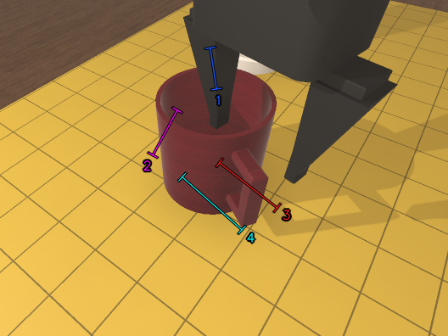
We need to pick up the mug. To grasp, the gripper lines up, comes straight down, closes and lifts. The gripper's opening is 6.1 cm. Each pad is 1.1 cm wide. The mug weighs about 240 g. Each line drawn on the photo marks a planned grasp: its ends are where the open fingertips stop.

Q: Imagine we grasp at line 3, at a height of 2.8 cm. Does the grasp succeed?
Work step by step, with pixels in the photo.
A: Open fingertips: [219, 162] and [277, 207]
Way in: clear.
The fingers overlap it by 5.8 cm from their tips.
Width at the pads: 0.5 cm
Once gripped, the pads press on it about 5° from head-on.
Weight: about 240 g
Center of mass: [214, 152], 3.6 cm horizontally from the middle of where it's gripped
The pads can hold that.
Answer: Yes.
